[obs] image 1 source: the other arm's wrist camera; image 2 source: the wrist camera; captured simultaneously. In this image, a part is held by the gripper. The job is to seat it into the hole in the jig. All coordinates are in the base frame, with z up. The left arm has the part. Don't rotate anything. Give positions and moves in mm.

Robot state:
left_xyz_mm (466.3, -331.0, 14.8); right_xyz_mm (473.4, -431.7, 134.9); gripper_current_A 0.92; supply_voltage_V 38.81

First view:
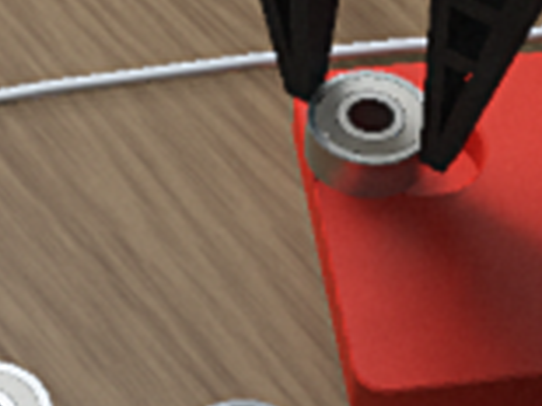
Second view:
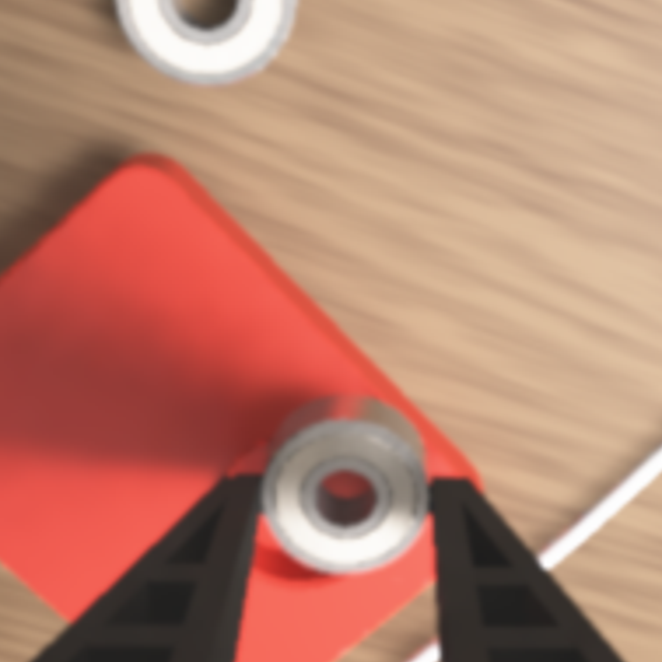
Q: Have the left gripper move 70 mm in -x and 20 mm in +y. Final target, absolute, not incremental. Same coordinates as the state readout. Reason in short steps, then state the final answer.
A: Now at (466.3, -331.0, 14.8)
Move by (-70.0, 20.0, 0.0)
x: 466.3 - 70.0 = 396.3
y: -331.0 + 20.0 = -311.0
z: 14.8 + 0.0 = 14.8
=> (396.3, -311.0, 14.8)
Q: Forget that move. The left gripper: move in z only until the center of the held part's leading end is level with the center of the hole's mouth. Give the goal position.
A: (466.3, -331.0, 14.0)
